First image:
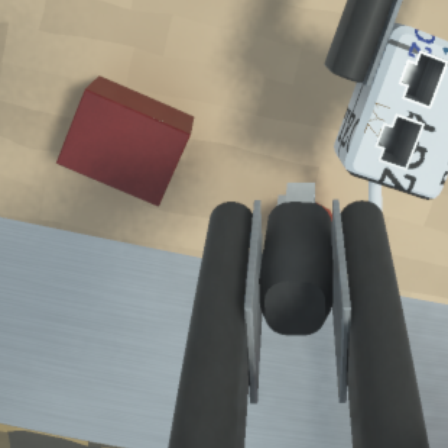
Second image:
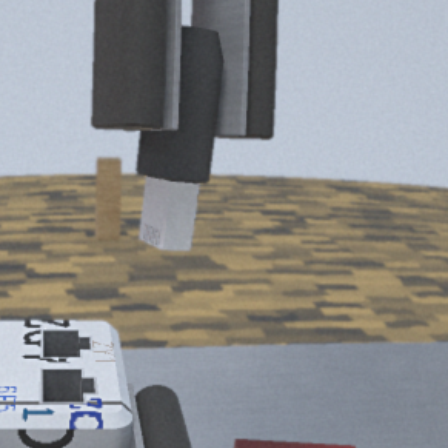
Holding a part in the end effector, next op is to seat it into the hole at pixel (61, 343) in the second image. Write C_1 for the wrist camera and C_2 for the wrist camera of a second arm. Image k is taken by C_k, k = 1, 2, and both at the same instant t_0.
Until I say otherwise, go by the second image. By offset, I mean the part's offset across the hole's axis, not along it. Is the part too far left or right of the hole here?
right

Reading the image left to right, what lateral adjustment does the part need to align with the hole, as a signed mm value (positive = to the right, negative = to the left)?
-20.6 mm

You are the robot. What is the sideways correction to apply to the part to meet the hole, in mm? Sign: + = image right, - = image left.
-20.6 mm

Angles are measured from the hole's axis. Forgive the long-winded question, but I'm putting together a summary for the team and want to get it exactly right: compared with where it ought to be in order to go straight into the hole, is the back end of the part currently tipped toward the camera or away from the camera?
Away

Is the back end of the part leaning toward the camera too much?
No

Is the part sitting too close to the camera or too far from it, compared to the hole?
Too far

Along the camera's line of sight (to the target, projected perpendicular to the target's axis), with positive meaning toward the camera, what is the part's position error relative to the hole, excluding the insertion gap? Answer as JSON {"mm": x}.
{"mm": -22.2}

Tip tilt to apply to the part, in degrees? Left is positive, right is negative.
-4.1°
